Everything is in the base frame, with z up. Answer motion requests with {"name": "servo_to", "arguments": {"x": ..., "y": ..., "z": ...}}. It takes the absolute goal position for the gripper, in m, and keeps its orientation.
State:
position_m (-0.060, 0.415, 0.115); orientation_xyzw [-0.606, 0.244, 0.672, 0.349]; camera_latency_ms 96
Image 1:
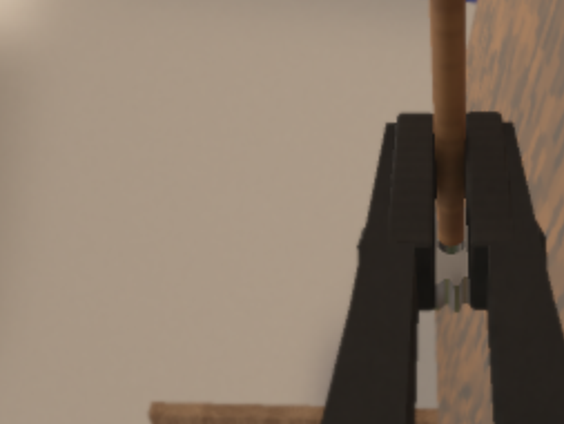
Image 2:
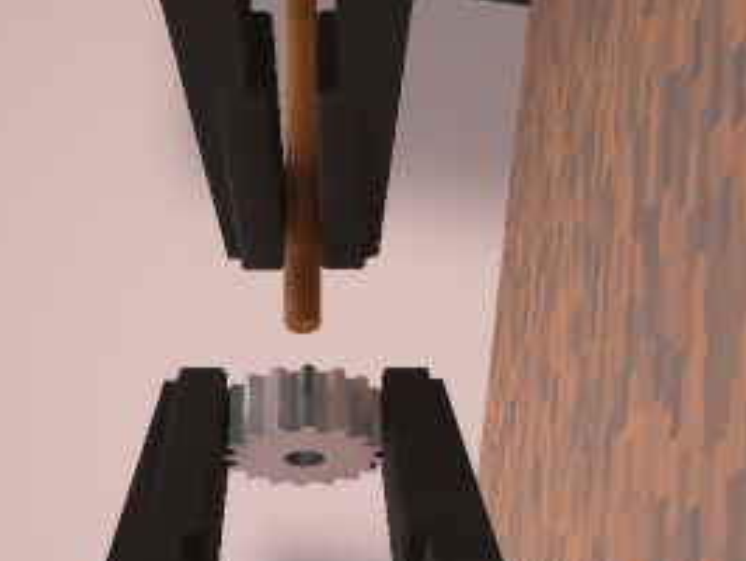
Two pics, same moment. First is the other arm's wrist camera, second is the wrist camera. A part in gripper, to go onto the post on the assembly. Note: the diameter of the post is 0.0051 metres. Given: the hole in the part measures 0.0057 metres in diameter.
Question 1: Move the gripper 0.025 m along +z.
{"name": "servo_to", "arguments": {"x": -0.060, "y": 0.415, "z": 0.140}}
